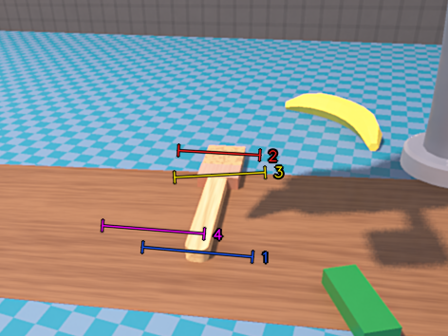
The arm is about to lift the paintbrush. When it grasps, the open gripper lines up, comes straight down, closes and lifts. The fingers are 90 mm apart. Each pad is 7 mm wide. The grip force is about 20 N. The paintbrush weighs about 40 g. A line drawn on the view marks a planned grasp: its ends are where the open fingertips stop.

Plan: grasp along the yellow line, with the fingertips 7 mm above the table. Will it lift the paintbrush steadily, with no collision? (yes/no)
yes
